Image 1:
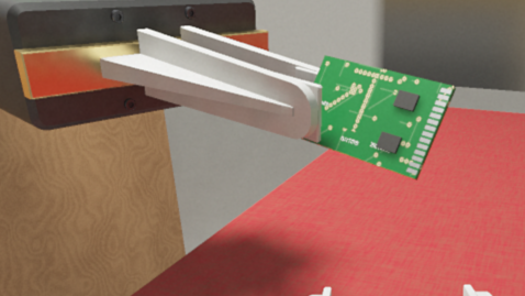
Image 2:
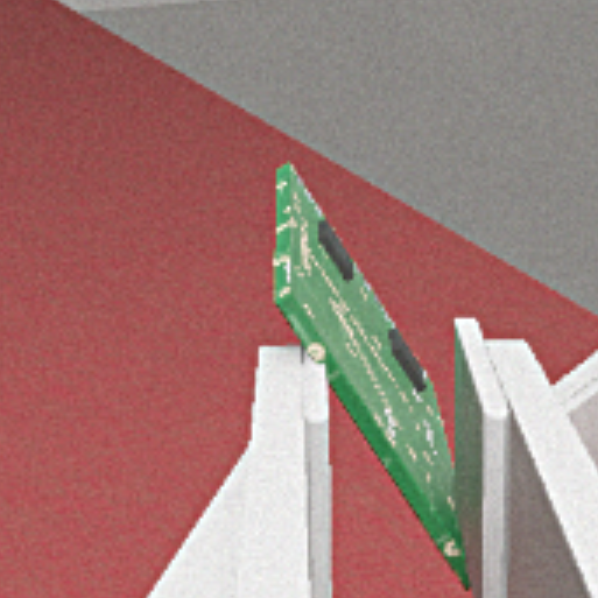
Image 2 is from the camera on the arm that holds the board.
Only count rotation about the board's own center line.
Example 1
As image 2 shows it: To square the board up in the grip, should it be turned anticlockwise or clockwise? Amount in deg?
31° clockwise
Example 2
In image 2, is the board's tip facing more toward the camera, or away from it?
away
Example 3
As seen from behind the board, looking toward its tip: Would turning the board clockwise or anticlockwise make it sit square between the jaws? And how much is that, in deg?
31° clockwise
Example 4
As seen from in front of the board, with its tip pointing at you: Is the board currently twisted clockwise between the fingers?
yes
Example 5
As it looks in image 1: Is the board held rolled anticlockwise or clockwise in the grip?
clockwise
